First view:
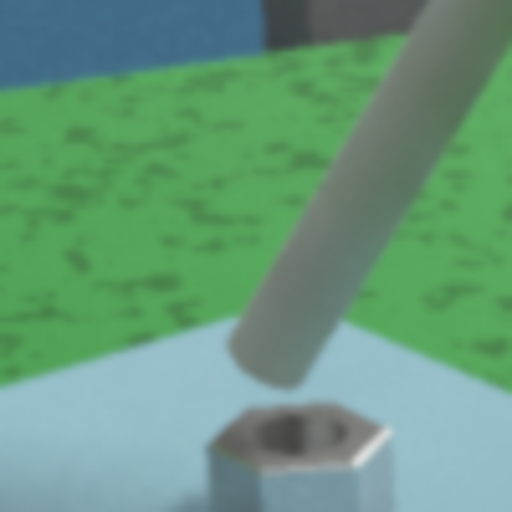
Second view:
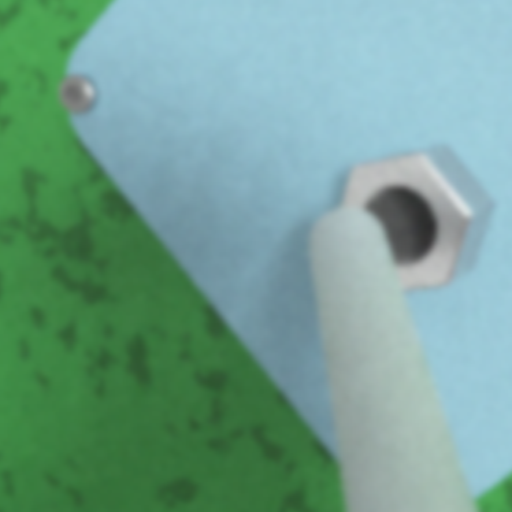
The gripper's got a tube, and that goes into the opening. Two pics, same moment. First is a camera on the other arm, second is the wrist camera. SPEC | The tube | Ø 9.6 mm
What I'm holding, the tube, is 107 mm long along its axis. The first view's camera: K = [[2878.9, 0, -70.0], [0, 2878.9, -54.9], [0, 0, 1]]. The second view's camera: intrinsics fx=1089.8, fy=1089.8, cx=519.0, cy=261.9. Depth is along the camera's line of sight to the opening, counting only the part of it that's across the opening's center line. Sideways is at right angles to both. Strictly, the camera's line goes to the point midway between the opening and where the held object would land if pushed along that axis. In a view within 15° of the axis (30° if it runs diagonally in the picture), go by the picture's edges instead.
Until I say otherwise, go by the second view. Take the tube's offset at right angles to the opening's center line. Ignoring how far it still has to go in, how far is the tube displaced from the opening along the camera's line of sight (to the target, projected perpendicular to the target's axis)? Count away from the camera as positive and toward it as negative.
+3.1 mm
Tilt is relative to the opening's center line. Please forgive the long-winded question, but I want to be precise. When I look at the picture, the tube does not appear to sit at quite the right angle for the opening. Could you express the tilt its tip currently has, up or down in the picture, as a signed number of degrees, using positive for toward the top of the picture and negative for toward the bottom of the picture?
+20°
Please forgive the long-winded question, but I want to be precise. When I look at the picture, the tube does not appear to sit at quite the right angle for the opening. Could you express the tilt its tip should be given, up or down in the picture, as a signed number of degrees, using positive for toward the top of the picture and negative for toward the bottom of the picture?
-20°
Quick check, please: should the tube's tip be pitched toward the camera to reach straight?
Yes
